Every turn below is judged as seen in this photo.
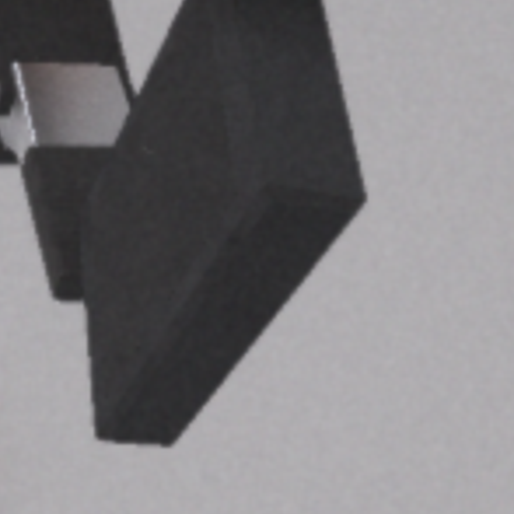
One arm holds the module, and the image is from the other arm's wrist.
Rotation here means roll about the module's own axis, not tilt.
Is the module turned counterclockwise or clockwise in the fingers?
clockwise
